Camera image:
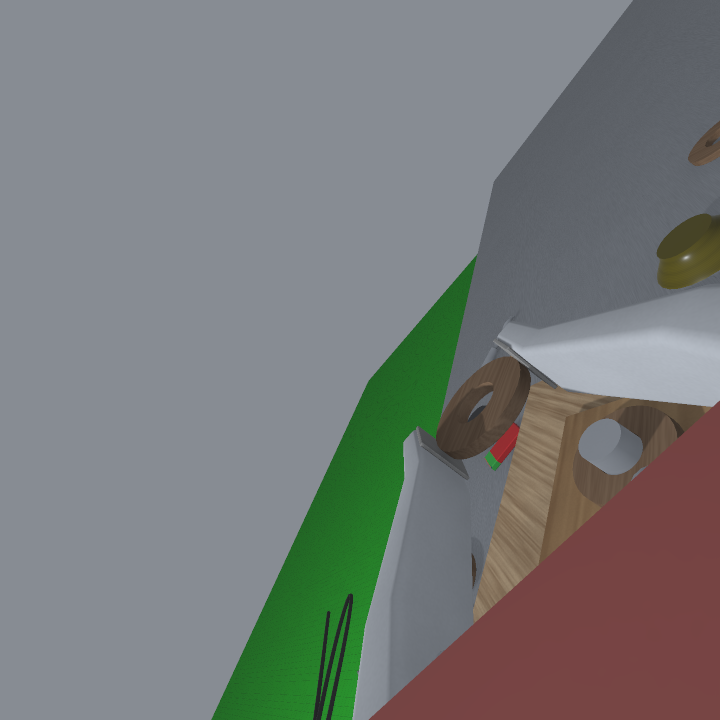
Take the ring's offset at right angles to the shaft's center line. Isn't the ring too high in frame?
No
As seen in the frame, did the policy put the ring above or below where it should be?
Below
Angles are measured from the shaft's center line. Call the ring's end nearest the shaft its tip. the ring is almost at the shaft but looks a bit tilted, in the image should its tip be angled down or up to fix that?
its tip should be angled up.
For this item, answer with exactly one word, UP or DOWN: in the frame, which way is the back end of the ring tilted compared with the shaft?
UP
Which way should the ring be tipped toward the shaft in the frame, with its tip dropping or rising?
rising
